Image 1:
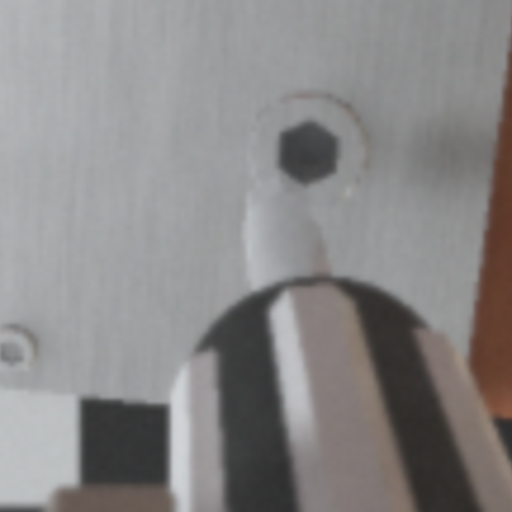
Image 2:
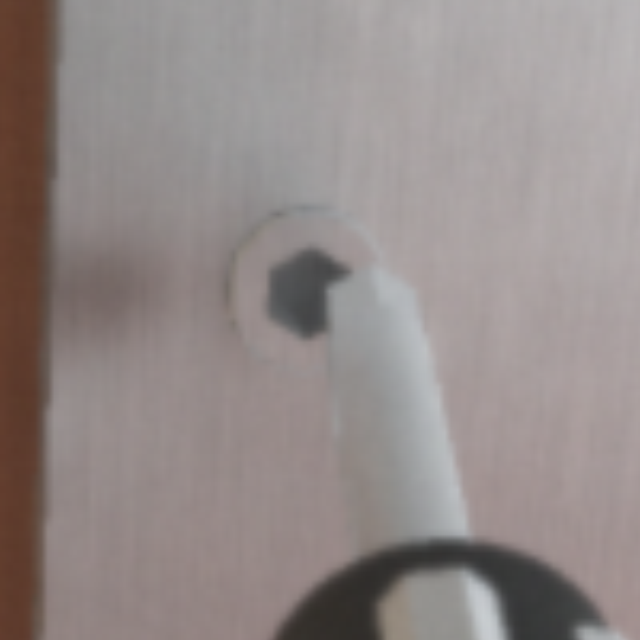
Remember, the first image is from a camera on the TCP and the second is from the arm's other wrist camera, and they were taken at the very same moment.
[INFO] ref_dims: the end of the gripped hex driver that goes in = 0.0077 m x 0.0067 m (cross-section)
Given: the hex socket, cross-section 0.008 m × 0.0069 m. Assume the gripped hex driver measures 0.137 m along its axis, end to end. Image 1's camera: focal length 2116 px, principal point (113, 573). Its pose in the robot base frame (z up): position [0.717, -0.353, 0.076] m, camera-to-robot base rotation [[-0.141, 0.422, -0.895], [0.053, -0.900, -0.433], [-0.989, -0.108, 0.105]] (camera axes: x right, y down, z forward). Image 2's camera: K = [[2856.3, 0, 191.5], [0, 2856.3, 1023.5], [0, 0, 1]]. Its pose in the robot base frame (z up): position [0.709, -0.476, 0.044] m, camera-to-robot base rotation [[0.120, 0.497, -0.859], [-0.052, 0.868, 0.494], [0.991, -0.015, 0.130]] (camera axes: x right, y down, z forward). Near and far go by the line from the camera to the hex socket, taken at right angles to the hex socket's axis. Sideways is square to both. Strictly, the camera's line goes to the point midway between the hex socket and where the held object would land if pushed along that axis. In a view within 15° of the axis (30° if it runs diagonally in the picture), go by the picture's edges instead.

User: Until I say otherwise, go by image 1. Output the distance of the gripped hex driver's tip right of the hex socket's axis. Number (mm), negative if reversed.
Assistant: -2.4
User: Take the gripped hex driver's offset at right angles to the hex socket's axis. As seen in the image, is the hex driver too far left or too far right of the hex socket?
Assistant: Too far left
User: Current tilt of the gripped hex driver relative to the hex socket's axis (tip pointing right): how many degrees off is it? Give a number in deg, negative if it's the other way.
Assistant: -7
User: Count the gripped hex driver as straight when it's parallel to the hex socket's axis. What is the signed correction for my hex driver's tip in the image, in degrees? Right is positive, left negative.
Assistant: 7°
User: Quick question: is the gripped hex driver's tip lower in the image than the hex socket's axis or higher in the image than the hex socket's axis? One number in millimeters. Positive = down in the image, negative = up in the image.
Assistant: 2.6
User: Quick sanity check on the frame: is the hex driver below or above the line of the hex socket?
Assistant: Below
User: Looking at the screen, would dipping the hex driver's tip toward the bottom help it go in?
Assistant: No
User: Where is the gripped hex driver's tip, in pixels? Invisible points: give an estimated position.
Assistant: (277, 208)
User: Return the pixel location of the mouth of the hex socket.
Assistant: (307, 153)
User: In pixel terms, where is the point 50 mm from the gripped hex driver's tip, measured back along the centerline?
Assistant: (302, 336)
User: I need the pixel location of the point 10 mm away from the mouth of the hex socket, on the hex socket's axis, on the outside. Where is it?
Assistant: (302, 175)
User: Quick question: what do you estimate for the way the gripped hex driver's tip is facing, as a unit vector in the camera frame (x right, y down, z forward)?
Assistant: [0.03, -0.39, 0.92]
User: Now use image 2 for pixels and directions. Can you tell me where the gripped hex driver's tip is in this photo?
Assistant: (369, 310)
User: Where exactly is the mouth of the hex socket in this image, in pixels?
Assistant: (309, 293)
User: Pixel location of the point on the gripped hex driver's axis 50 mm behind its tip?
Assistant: (414, 571)
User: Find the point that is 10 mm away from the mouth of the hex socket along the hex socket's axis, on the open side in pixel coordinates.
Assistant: (328, 328)
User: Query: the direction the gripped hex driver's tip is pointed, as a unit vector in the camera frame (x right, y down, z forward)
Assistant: [-0.01, -0.54, 0.84]
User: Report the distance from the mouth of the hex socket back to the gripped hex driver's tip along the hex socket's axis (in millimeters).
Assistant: 14.5 mm
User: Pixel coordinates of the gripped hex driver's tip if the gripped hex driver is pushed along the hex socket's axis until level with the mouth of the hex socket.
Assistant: (338, 260)
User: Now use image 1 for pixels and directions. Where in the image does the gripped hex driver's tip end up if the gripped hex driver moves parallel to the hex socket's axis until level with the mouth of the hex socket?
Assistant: (286, 174)
